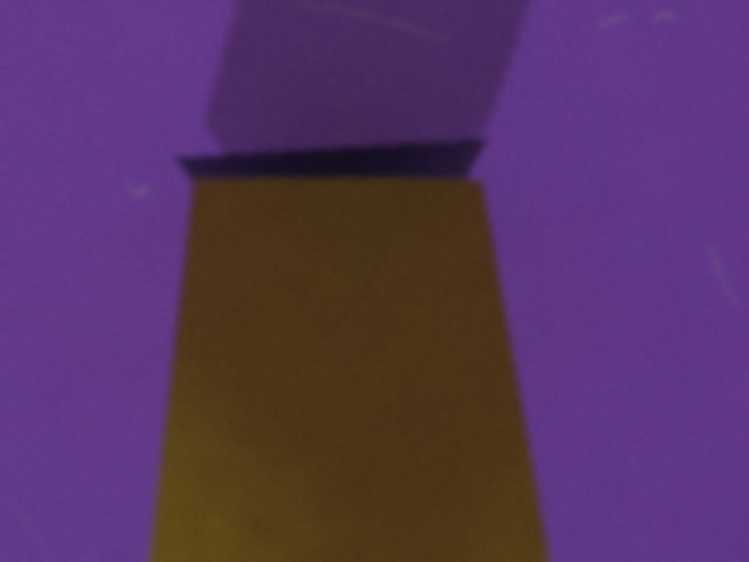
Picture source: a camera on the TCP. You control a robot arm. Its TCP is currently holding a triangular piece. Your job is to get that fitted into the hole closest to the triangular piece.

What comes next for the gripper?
Twist the triangular piece 4° anticlockwise, as seen from its tail end. Then guide it straight in.

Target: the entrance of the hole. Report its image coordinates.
[336, 230]

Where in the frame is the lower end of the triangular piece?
[337, 251]

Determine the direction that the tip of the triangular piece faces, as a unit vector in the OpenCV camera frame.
[0.00, -0.24, 0.97]

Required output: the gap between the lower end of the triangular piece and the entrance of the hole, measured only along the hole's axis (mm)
2.6 mm

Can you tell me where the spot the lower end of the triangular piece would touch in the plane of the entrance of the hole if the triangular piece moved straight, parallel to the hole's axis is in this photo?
[336, 229]
